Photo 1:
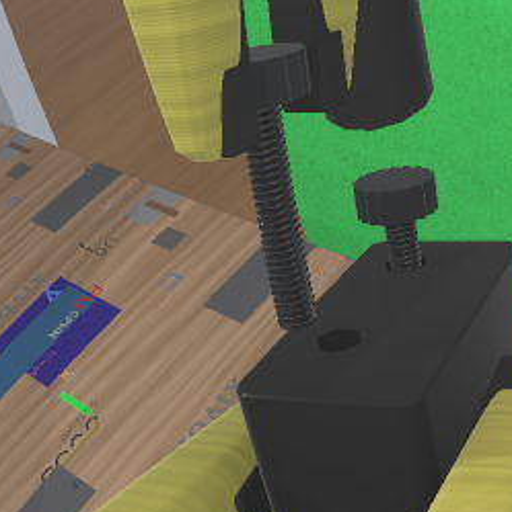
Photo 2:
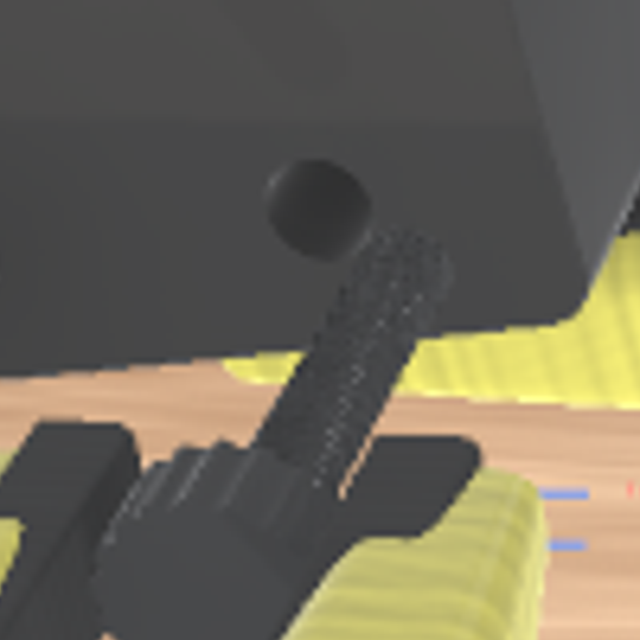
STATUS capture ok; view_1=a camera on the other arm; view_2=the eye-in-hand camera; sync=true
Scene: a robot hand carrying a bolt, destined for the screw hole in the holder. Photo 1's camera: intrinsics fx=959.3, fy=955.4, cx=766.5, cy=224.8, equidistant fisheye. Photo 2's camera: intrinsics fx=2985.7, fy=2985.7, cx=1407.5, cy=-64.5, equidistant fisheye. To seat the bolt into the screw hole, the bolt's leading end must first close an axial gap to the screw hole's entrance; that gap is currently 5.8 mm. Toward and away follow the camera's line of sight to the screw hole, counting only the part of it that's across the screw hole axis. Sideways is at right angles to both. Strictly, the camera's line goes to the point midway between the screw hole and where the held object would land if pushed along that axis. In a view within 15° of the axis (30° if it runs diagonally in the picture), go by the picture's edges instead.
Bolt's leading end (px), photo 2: (408, 266)
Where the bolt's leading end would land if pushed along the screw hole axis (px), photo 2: (438, 214)

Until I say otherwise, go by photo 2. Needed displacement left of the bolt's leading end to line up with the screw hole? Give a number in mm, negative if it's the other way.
5.7

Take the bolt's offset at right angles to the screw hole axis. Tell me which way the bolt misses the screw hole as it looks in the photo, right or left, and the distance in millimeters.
Right, 5.7 millimeters
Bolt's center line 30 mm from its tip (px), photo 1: (254, 68)
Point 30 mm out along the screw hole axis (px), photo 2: (128, 512)
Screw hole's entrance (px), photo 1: (339, 339)
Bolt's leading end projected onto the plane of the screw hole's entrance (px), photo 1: (308, 366)
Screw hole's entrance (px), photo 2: (319, 210)
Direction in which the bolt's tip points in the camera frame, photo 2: [-0.01, -0.39, 0.92]
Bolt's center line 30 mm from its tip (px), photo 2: (225, 593)
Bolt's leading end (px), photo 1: (299, 322)
